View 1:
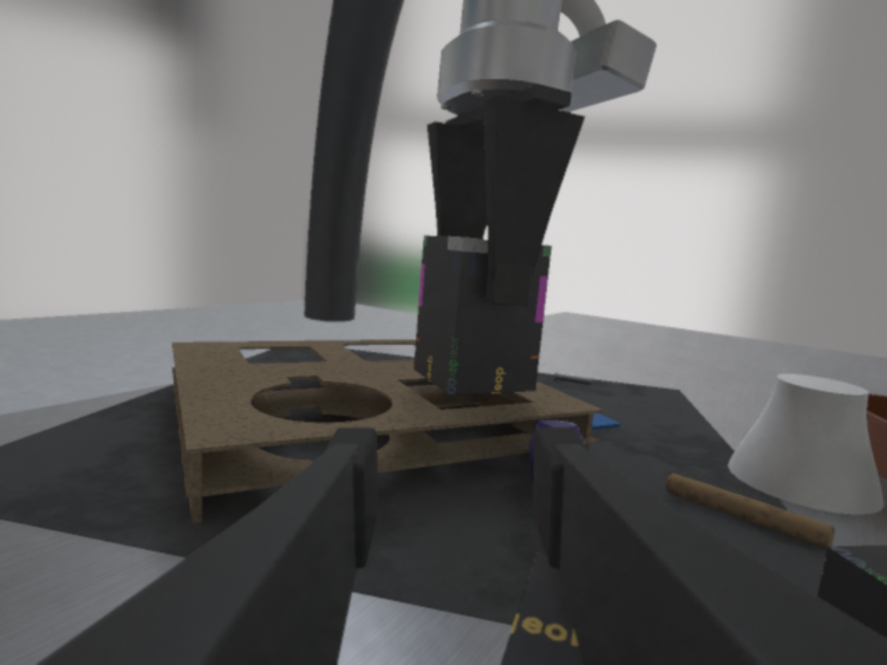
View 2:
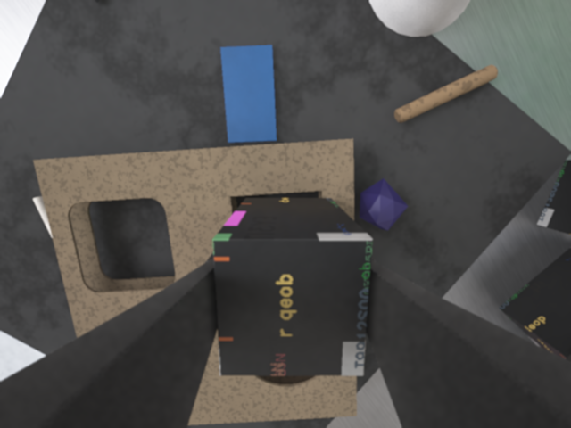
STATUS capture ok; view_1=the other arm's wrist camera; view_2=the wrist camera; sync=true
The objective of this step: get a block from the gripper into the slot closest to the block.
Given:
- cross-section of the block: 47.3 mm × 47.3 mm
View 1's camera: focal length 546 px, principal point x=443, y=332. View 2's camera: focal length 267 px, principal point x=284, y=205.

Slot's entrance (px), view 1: x=463, y=390
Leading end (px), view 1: x=472, y=380
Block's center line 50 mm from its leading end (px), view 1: x=481, y=284
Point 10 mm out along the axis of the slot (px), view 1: x=464, y=372
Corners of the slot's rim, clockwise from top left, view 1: x=396, y=379, x=480, y=375, x=534, y=402, x=441, y=410
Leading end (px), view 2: x=288, y=238
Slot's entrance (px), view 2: x=279, y=237
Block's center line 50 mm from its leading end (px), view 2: x=290, y=278
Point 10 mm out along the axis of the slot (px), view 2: x=278, y=242
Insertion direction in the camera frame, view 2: [0.00, -0.20, 0.98]
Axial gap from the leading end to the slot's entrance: 7.1 mm
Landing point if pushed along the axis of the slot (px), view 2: x=288, y=234
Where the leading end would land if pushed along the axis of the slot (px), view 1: x=470, y=393
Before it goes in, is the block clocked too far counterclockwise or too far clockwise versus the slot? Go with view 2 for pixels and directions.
clockwise
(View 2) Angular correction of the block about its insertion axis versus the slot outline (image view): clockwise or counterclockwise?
counterclockwise
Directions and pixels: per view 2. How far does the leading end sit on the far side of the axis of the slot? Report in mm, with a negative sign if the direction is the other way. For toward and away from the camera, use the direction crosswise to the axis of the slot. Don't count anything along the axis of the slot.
-1.9
